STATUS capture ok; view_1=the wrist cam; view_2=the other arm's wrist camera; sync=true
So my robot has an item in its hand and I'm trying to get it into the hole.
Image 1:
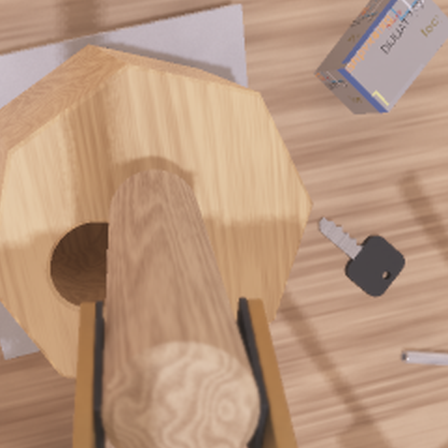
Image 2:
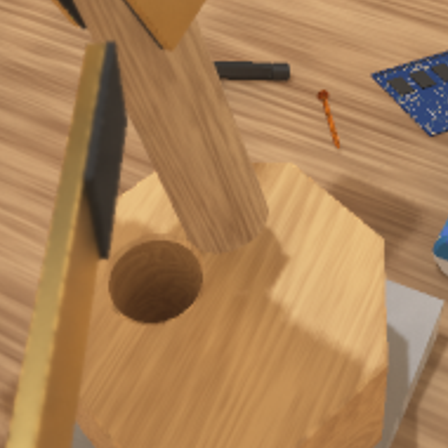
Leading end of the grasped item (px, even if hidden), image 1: (153, 212)
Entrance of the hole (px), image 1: (96, 267)
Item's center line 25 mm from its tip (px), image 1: (157, 239)
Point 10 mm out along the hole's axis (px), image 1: (102, 278)
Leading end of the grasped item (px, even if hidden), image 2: (228, 222)
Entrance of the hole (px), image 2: (154, 277)
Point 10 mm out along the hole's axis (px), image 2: (150, 262)
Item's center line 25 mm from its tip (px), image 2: (205, 170)
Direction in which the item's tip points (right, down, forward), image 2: [0.27, 0.71, 0.64]
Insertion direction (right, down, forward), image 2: [0.08, 0.64, 0.77]
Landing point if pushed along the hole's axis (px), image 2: (232, 249)
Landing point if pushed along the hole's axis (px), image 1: (140, 198)

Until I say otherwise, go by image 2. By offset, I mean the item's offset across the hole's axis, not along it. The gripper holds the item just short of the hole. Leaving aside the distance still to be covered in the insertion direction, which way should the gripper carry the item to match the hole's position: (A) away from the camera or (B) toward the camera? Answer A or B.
B

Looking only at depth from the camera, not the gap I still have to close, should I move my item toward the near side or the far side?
Toward the near side.

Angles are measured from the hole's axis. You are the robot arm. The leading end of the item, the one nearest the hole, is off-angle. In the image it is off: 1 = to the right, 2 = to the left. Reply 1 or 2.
1

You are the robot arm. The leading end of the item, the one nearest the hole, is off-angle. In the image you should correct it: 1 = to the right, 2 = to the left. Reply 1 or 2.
2

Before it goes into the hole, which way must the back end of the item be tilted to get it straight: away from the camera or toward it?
The back end must be tilted 10° toward the camera.

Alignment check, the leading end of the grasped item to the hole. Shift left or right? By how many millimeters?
27.3 mm left

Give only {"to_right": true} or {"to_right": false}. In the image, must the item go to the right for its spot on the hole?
{"to_right": false}

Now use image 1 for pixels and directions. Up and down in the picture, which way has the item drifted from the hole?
Up

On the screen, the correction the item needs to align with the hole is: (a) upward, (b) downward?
(b) downward

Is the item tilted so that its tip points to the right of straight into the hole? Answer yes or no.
yes

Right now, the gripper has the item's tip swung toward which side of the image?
Right
